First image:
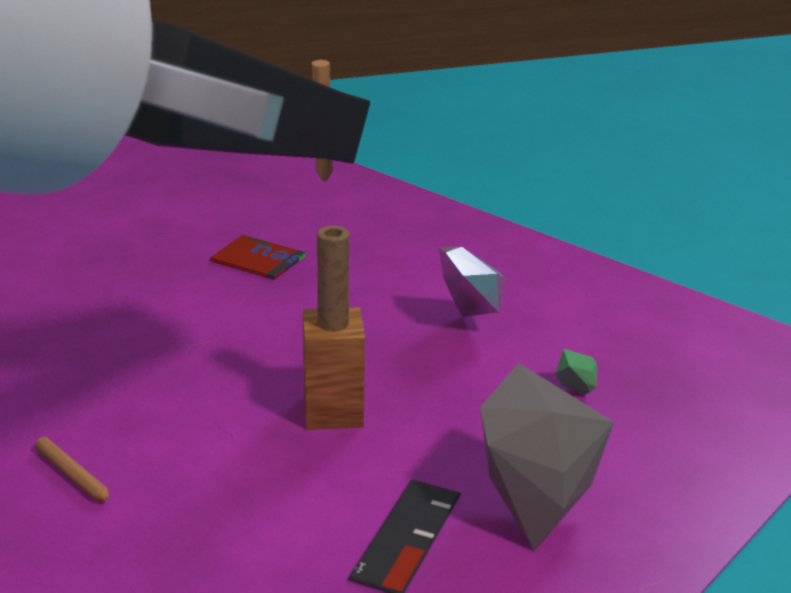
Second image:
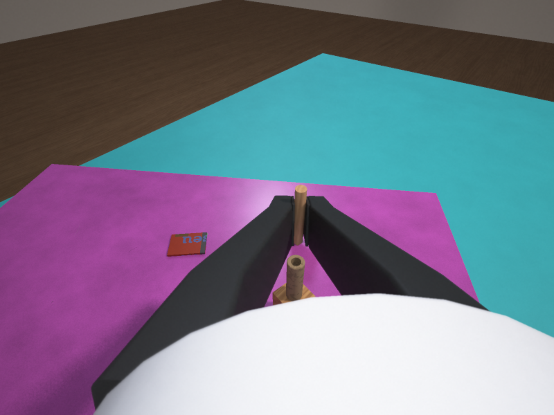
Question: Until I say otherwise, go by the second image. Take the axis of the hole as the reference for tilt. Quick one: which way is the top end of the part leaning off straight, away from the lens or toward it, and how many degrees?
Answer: Toward the lens, 3°

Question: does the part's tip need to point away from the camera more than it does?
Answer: no

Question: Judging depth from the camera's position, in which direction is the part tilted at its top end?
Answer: Toward the camera's position

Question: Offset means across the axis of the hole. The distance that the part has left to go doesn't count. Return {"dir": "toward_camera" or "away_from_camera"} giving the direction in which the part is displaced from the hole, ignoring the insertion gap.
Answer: {"dir": "toward_camera"}

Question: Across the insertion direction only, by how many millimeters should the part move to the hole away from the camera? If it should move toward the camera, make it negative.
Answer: +4 mm
